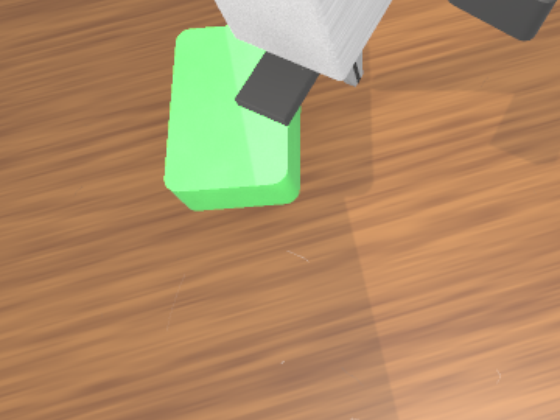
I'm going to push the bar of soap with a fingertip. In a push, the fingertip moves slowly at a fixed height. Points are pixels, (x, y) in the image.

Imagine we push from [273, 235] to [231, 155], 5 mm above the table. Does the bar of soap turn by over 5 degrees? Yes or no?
Yes
